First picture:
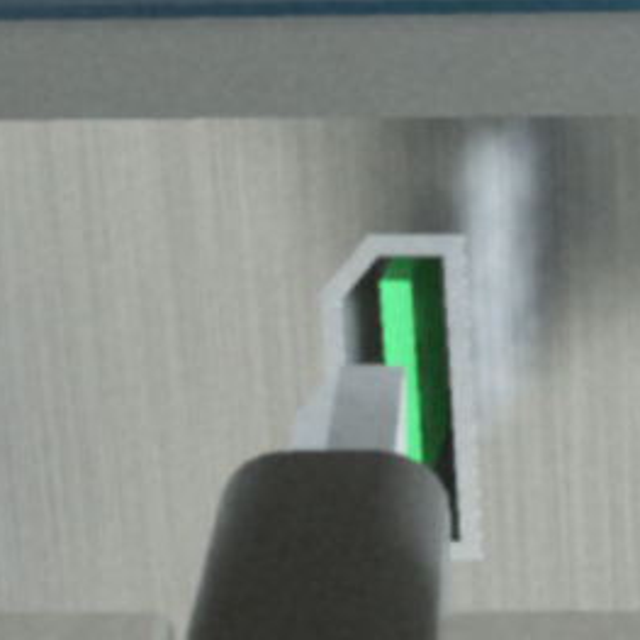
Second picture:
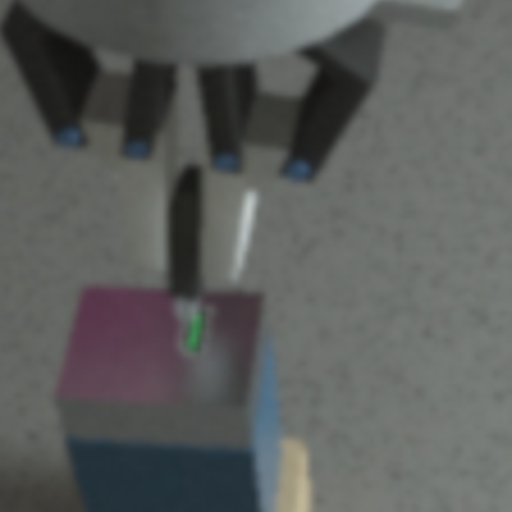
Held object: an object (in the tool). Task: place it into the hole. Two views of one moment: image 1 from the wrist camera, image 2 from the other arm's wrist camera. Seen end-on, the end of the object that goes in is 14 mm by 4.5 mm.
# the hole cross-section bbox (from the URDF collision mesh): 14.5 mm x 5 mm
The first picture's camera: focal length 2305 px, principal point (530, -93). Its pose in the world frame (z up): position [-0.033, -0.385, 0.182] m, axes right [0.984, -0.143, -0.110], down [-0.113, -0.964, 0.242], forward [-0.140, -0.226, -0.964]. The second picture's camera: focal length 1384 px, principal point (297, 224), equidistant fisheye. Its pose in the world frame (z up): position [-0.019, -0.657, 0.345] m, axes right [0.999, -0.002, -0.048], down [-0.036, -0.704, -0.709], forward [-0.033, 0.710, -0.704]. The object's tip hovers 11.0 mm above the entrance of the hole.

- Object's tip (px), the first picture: (353, 515)
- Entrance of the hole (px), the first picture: (399, 400)
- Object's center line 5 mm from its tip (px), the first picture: (345, 577)
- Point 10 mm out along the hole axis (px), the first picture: (361, 505)
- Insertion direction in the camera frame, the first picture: [0.11, -0.24, 0.96]
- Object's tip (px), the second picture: (189, 301)
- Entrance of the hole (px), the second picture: (194, 330)
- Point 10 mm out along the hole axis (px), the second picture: (190, 304)
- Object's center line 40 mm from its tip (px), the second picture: (191, 184)
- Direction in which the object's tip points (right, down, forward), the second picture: [-0.07, 0.69, 0.72]
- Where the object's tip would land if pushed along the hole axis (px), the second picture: (193, 330)
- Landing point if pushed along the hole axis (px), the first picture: (396, 398)
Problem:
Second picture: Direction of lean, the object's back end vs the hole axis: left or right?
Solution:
Right
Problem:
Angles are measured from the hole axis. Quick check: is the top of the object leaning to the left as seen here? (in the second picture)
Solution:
No.
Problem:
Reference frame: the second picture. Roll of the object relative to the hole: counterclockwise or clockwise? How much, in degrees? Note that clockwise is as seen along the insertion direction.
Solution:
Clockwise, 3 deg
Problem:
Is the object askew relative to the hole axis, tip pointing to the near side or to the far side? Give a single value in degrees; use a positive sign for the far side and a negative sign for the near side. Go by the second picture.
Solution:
+2
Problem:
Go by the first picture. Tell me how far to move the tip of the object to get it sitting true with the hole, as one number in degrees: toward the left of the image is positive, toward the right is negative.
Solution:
-6°
